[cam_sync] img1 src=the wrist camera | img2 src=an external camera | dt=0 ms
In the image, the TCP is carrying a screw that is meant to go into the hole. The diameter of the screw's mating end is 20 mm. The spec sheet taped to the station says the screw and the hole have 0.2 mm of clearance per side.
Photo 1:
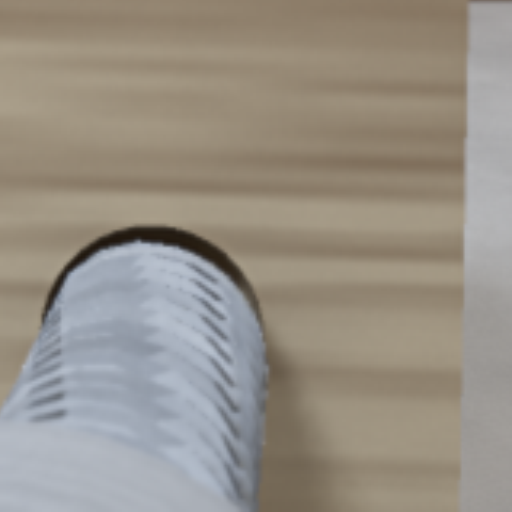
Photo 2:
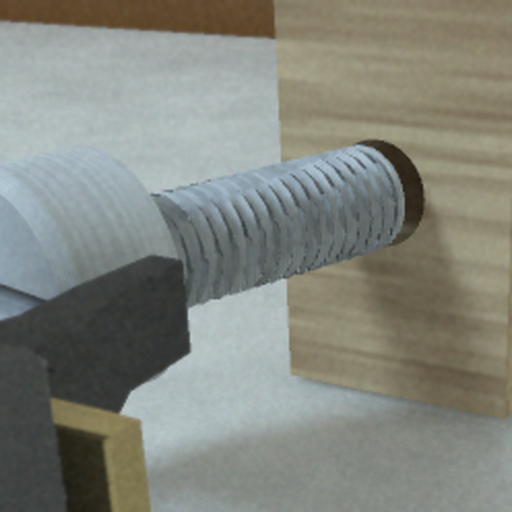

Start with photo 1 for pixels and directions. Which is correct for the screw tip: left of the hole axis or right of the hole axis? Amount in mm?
0 mm
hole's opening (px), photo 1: (152, 337)
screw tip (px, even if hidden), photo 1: (155, 350)
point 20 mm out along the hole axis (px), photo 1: (185, 434)
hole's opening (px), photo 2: (377, 193)
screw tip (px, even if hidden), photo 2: (369, 197)
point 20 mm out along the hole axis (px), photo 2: (321, 217)
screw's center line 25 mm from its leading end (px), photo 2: (270, 224)
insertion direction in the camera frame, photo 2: [0.49, -0.39, 0.78]
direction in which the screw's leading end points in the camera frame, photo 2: [0.67, -0.34, 0.65]
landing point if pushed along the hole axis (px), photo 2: (377, 193)
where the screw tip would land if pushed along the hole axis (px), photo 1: (151, 337)

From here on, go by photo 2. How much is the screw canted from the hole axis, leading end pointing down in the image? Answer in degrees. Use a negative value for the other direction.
5

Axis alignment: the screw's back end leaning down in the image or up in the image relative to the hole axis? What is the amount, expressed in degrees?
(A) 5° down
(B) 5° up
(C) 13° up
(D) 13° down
B
